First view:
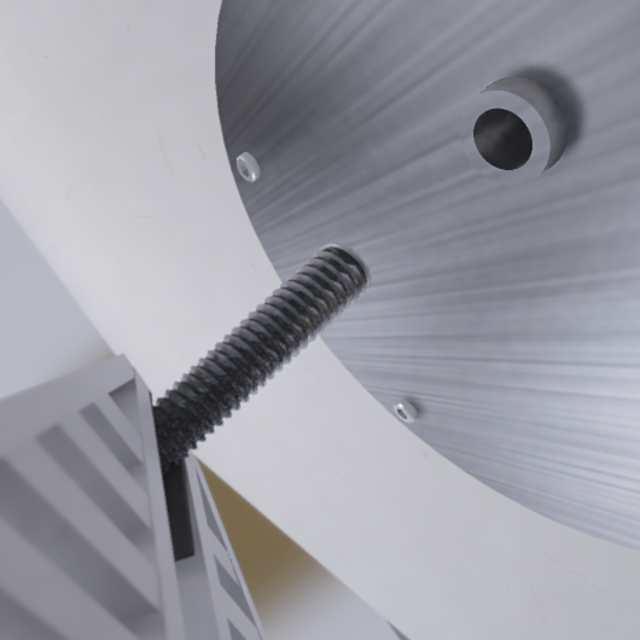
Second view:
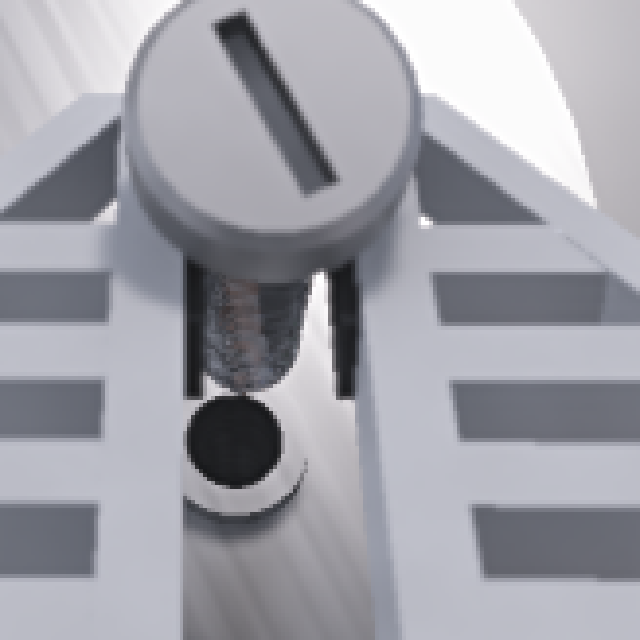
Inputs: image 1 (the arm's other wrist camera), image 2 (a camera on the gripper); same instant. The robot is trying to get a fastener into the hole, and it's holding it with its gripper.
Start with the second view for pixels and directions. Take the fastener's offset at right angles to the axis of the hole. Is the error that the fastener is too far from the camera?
No

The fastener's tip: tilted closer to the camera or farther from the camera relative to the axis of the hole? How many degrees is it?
farther, 8°

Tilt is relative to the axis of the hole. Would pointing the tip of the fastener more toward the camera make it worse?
No

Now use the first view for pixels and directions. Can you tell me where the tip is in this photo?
[346, 266]

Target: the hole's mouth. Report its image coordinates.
[501, 140]

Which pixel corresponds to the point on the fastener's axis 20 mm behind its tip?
[192, 409]

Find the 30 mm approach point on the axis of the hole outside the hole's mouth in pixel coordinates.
[248, 333]

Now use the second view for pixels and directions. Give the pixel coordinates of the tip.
[245, 342]

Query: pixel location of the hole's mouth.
[234, 440]

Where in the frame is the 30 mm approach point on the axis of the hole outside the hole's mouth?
[252, 240]

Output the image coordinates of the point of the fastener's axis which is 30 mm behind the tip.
[267, 161]

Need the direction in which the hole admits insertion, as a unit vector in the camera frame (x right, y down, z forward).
[-0.01, 0.56, 0.83]

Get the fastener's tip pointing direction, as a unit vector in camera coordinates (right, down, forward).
[0.00, 0.44, 0.90]

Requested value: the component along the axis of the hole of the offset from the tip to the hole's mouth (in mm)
19 mm

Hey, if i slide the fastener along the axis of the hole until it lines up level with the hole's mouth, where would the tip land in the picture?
[235, 456]

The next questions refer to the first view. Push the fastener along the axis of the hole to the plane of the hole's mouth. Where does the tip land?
[512, 140]
